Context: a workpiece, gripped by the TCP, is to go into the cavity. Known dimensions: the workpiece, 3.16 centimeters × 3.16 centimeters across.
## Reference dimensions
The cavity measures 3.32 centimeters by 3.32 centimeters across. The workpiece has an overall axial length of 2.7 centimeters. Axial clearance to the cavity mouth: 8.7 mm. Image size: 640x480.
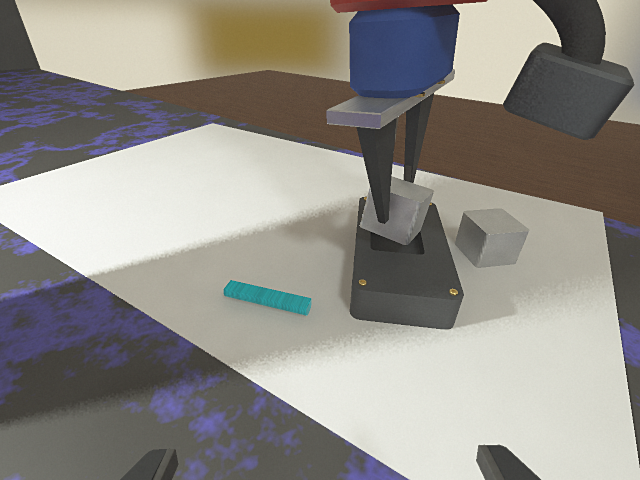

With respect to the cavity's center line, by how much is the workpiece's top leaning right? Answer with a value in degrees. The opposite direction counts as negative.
7
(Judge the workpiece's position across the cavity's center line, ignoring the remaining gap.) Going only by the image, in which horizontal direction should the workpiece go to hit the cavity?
Rightward
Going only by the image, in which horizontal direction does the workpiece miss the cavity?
Leftward
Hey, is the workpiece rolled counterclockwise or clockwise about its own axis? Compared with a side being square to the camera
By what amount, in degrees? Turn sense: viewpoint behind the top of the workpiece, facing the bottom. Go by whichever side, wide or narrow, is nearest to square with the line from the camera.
14 degrees clockwise
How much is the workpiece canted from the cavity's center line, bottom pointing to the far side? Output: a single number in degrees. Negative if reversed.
-7
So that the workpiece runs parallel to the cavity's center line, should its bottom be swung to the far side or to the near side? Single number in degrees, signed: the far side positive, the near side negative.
7
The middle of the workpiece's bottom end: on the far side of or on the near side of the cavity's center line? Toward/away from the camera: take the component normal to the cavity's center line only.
near side
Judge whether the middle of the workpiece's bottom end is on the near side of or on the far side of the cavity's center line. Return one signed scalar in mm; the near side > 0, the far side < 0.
4
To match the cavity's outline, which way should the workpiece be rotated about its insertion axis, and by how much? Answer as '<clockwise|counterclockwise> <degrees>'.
counterclockwise 24
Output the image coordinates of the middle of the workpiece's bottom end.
(390, 228)
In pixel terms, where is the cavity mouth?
(396, 237)
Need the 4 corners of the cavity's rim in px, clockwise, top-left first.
(370, 222), (419, 226), (425, 255), (370, 249)
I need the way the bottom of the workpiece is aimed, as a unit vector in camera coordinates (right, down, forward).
[-0.17, 0.87, 0.46]
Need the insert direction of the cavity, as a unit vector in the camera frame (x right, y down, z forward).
[-0.02, 0.84, 0.55]
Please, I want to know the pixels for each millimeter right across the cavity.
1.6
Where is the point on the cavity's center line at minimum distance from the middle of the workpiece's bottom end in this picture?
(398, 226)
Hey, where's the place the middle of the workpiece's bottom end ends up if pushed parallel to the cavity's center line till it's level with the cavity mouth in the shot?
(389, 239)
